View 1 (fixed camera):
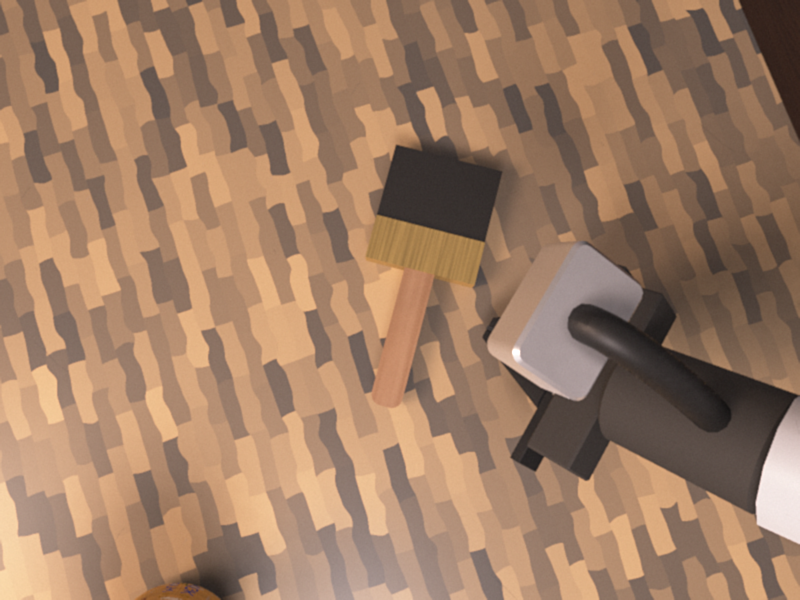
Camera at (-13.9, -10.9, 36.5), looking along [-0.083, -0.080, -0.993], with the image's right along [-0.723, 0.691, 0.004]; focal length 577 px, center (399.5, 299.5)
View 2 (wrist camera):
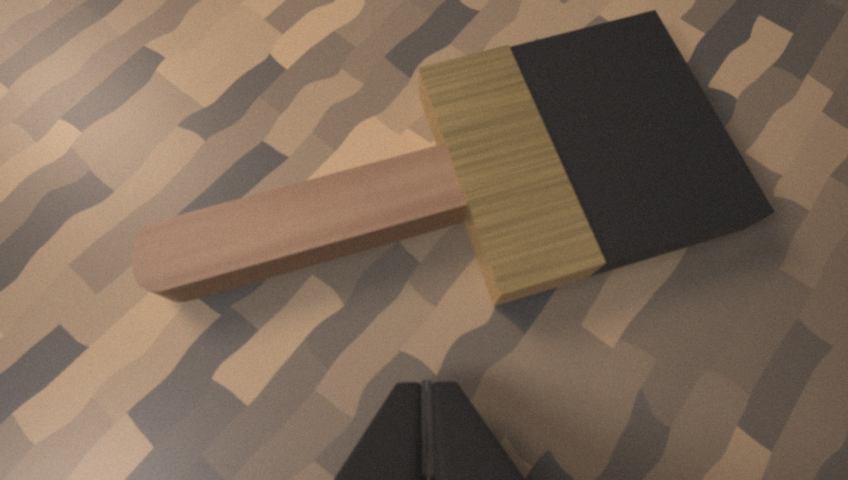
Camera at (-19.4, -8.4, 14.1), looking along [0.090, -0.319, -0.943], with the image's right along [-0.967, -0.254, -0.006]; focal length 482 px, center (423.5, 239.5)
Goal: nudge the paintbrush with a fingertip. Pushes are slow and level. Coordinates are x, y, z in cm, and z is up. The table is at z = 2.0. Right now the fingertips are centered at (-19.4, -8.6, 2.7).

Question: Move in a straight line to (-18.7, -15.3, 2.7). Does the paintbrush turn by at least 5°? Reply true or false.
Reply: true
